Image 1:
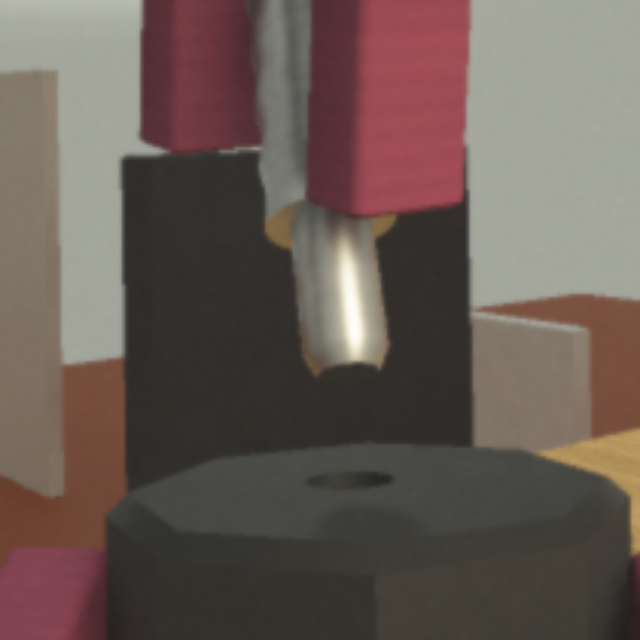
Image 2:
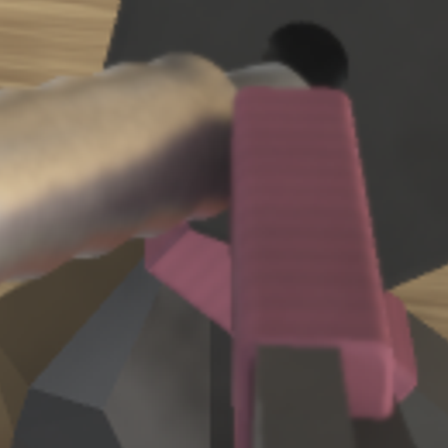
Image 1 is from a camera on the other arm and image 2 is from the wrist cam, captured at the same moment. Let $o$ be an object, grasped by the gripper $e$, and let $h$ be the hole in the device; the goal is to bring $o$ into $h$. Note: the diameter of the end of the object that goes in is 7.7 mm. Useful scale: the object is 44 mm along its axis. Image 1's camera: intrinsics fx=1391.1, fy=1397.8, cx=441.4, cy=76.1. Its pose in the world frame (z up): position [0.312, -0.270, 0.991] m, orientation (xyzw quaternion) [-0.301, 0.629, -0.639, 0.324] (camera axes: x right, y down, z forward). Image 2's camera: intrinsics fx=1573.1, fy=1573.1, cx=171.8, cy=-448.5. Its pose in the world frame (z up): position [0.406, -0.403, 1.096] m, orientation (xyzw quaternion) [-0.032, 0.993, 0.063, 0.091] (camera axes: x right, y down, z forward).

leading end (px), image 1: (348, 373)
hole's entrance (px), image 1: (350, 480)
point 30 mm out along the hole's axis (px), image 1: (345, 139)
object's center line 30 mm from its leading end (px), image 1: (314, 85)
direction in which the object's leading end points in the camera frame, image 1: [0.15, 0.85, -0.51]
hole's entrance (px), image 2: (305, 64)
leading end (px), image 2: (289, 106)
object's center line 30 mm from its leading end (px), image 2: (57, 170)
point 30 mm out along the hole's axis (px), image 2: (245, 226)
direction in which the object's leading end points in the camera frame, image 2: [0.61, 0.13, 0.79]
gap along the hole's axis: 9.3 mm
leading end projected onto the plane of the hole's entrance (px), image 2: (305, 63)
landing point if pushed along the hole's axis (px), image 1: (350, 480)
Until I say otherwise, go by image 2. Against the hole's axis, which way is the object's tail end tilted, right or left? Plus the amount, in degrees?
left, 27°
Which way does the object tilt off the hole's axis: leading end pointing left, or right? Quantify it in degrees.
right, 27°
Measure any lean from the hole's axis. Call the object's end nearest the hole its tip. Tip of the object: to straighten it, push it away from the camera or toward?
Toward
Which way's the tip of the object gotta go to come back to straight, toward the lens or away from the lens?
Toward
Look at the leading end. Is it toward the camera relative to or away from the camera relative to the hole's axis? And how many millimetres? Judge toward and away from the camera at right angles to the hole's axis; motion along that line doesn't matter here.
0.0 mm
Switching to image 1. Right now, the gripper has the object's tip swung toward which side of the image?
Right
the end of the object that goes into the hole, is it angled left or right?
right
